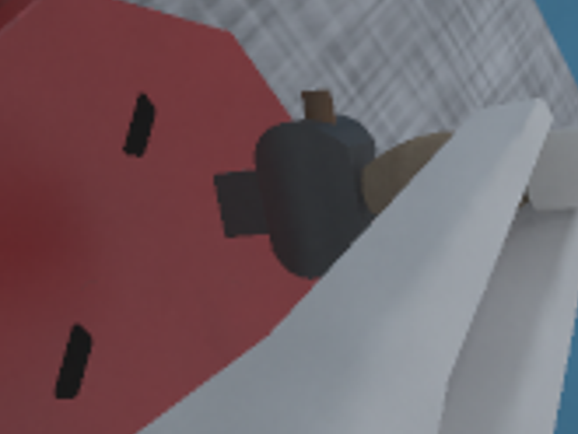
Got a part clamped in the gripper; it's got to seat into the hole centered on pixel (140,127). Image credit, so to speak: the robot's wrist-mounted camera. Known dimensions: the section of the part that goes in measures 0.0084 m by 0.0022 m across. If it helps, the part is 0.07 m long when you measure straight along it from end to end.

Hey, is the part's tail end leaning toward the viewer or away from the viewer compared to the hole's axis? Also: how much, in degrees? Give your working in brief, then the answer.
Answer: If it were straight, the part would be seen about 52° from end-on
It's seen about 59° from end-on
Its tail end leans 59 - 52 = 7° away from the viewer, so its tip points toward the viewer
=> away, 7 deg
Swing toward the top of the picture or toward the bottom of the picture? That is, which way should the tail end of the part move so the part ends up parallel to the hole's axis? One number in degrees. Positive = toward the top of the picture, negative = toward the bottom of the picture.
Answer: +5
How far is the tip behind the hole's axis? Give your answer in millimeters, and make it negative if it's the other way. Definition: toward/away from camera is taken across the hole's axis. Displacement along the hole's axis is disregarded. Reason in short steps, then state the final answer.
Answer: Tip at (223, 205), hole at (140, 127)
Gap along the axis ≈ 11.5 mm
Pushed straight in, it lands at (143, 219)
Its miss has a component of 23.3 px toward the viewer
Scale that way ≈ 6.04 px/mm
Offset = 23.3 / 6.04 = 3.9 mm
=> -3.9
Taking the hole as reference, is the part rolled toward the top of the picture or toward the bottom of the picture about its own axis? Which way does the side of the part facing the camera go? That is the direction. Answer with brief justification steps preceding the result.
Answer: Across its tip, its midline runs from (217, 173) to (229, 235)
Matched to the hole, that would run from (229, 177) to (217, 233)
So it's rolled about 37° toward the bottom of the picture
=> down
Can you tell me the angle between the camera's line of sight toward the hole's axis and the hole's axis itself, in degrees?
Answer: 50 deg
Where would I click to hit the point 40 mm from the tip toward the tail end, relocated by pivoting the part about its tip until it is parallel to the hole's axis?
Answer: (514, 152)
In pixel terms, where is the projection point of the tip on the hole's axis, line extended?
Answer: (219, 111)
